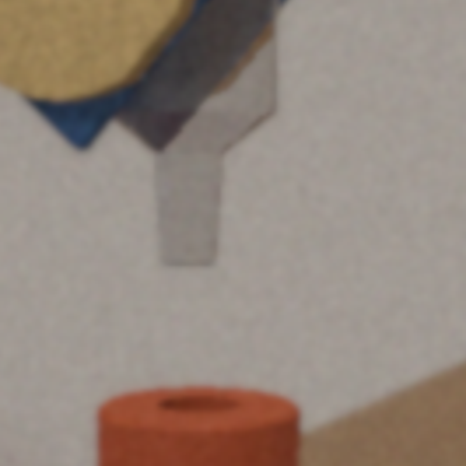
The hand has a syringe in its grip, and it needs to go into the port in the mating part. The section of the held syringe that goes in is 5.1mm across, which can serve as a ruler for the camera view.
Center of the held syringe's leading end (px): x=188, y=264
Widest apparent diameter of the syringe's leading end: 55 px
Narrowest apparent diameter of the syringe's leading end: 4 px
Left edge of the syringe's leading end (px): x=160, y=264
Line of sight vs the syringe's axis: 86°
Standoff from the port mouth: 11 mm
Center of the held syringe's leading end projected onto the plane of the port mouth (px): x=188, y=408
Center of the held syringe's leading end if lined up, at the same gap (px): x=198, y=261
